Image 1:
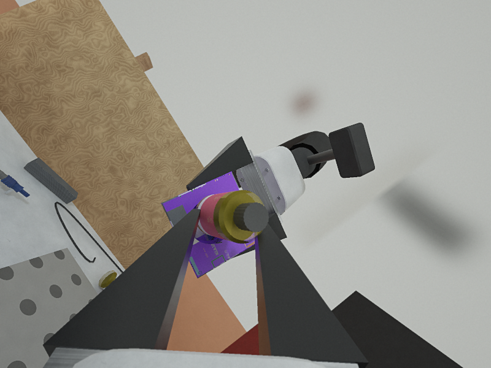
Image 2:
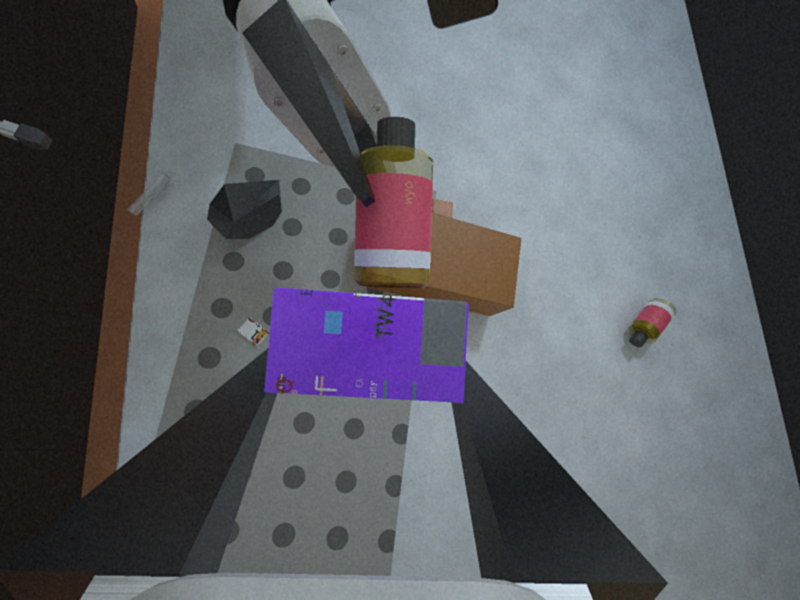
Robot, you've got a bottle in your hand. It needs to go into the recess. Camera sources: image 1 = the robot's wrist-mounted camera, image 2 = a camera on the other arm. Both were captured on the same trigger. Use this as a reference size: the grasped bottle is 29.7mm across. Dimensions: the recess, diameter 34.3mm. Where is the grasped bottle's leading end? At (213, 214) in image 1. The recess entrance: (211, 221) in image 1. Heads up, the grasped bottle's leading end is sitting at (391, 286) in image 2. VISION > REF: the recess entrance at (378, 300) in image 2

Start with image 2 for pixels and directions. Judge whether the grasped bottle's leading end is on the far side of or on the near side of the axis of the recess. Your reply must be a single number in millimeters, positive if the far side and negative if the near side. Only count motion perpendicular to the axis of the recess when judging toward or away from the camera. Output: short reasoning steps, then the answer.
Leading end at (391, 286), recess at (378, 300)
Gap along the axis ≈ 6.0 mm
Pushed straight in, it lands at (390, 301)
Its miss has a component of 0.4 px to the near side
Scale that way ≈ 0.15 px/mm
Offset = 0.4 / 0.15 = 2.7 mm
=> -2.7
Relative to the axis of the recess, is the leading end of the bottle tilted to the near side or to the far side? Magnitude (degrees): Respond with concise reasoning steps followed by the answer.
Leading end at (391, 286)
50 mm back along its center line: (395, 156)
If it were straight, that would be at (400, 163)
The difference has a component of 8.1 px to the near side
At about 1.12 px/mm, that's 8.1 / 1.12 = 7.2 mm
Its rear end leans asin(7.2 / 50) = 8° that way, so its leading end points to the far side
=> 8° to the far side
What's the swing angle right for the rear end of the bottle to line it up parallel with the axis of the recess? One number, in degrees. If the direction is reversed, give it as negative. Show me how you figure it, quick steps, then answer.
Leading end at (391, 286)
50 mm back along its center line: (395, 156)
If it were straight, that would be at (400, 163)
The difference has a component of 5.5 px left
At about 2.53 px/mm, that's 5.5 / 2.53 = 2.2 mm
Its rear end leans asin(2.2 / 50) = 3° that way, so its leading end points right
=> 3
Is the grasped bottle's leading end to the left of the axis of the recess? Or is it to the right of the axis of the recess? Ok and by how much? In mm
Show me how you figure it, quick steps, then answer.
Leading end at (391, 286), recess at (378, 300)
Gap along the axis ≈ 6.0 mm
Pushed straight in, it lands at (390, 301)
Its miss has a component of 11.9 px right
Scale that way ≈ 2.51 px/mm
Offset = 11.9 / 2.51 = 4.7 mm
=> 4.7 mm right
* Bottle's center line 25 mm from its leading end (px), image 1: (226, 215)
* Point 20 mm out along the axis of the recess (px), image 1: (217, 223)
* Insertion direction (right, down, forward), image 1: [-0.33, 0.08, 0.94]
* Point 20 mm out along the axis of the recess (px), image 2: (382, 251)
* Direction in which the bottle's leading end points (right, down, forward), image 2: [-0.03, 1.00, 0.09]
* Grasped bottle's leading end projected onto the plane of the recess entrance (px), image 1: (211, 214)
